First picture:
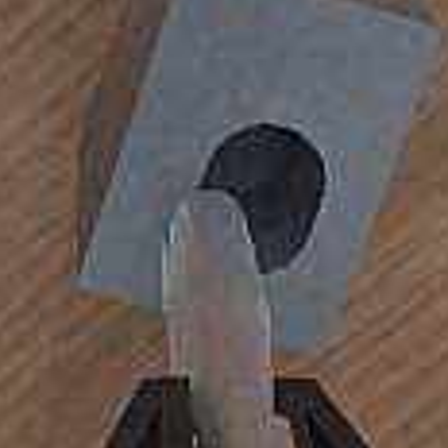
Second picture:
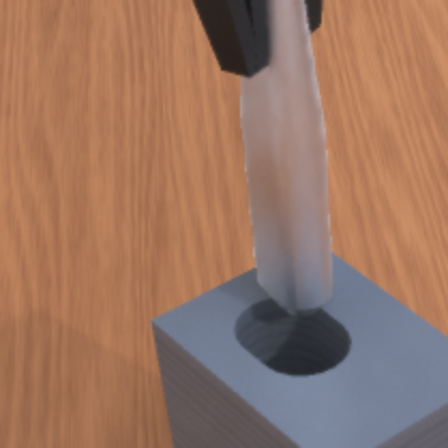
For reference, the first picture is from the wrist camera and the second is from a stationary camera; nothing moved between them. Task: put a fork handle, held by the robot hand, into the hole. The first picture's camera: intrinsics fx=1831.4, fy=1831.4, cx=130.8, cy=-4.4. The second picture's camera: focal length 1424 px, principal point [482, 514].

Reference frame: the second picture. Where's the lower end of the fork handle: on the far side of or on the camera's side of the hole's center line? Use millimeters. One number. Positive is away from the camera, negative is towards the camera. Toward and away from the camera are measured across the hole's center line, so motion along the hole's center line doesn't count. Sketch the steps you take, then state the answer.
The second picture: leading end at [296, 301], hole at [292, 335]
The first picture: leading end at [200, 233], hole at [258, 200]
Let g be the gap along the axis, d the offset away from the second picture's camera, and s the offset to the right in the second picture
s ≈ 1.1 mm
In the second picture it looks 6.0 mm out along the axis: 0.76 g + 0.65 d = 6.0
In the first picture it looks -8.8 mm across the axis (right is positive): -0.93 d - 0.37 s = -8.8
Solving: g = 0.2 mm, d = 9.0 mm
=> +9.0
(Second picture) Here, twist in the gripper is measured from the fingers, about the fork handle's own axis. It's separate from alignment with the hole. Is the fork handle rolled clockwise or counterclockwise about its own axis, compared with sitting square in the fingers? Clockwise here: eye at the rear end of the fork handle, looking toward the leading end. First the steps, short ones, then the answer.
Across its leading end, its midline runs from [282, 308] to [309, 294]
Square in the fingers, that would run from [286, 310] to [305, 292]
So it's rolled about 18° clockwise
=> clockwise
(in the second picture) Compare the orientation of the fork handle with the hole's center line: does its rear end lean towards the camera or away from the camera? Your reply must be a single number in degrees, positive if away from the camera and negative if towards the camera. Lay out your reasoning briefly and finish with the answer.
If it were straight, the fork handle would be seen about 51° from end-on
It's seen about 50° from end-on
Its rear end leans 51 - 50 = 1° towards the camera, so its leading end points away from the camera
=> -1
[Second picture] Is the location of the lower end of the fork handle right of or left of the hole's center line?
right
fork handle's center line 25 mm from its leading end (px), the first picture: [213, 304]
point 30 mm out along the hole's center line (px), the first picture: [281, 285]
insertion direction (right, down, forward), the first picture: [-0.02, -0.23, 0.97]
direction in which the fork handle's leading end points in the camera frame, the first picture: [-0.03, -0.23, 0.97]
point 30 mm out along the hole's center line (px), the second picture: [281, 191]
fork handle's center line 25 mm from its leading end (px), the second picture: [287, 183]
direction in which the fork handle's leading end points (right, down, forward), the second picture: [-0.04, 0.67, 0.74]
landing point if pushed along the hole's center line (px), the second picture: [296, 301]
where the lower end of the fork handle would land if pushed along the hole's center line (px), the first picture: [200, 232]
